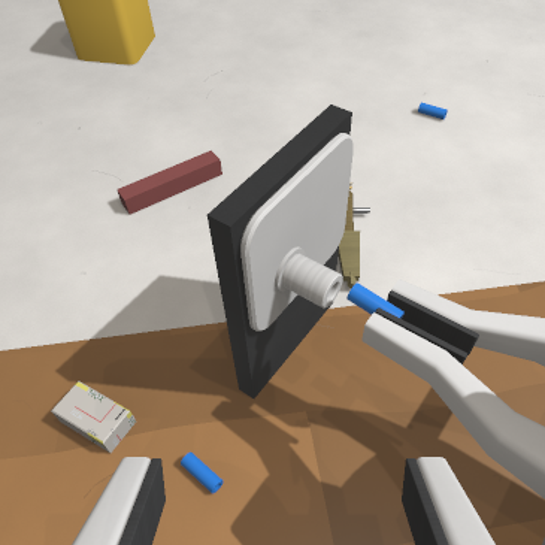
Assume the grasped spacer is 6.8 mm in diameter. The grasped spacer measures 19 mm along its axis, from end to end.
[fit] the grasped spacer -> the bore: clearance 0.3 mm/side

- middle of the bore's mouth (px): (333, 291)
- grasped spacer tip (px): (352, 291)
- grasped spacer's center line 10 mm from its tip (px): (376, 306)
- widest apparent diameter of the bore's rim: 21 px
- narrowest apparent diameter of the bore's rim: 6 px
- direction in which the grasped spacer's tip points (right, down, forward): [-0.80, -0.55, 0.26]
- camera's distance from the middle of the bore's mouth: 18.8 cm
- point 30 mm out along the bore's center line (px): (408, 331)
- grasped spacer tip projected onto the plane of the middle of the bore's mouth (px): (334, 282)
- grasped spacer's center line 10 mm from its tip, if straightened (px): (377, 304)

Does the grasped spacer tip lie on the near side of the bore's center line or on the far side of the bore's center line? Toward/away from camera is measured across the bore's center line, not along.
near side
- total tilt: 7°
